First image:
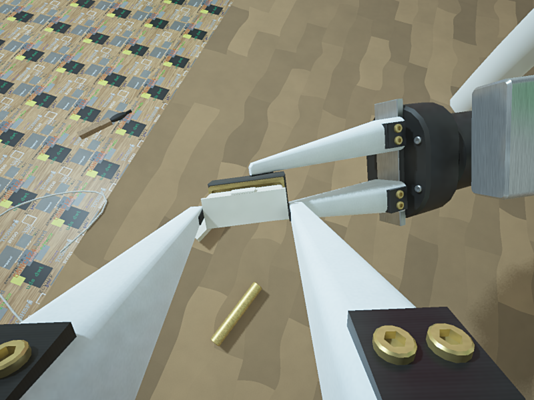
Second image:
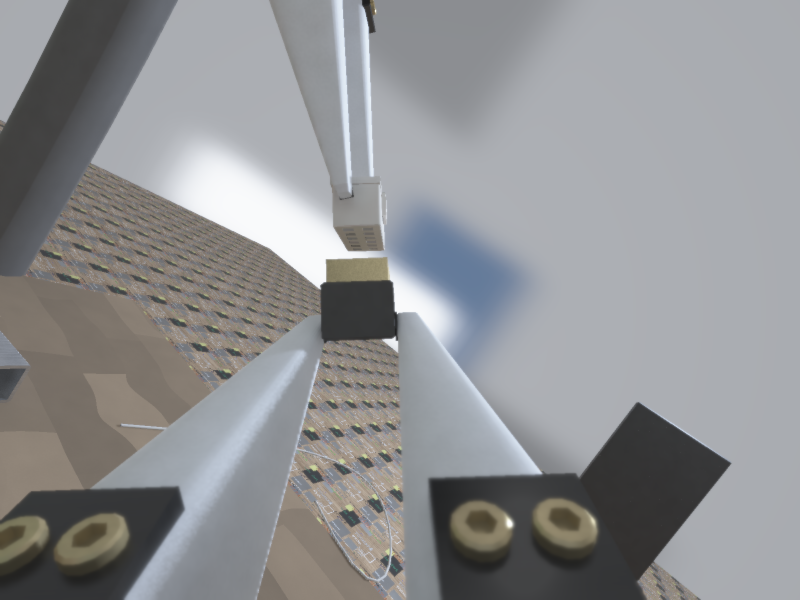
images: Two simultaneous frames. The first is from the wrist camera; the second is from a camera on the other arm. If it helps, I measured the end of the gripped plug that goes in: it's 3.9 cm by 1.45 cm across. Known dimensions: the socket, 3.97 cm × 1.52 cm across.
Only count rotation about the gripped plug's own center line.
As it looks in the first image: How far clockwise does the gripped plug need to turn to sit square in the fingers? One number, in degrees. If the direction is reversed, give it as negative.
4.9
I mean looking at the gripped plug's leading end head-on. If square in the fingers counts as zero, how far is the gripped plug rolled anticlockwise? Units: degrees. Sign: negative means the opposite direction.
-4.9
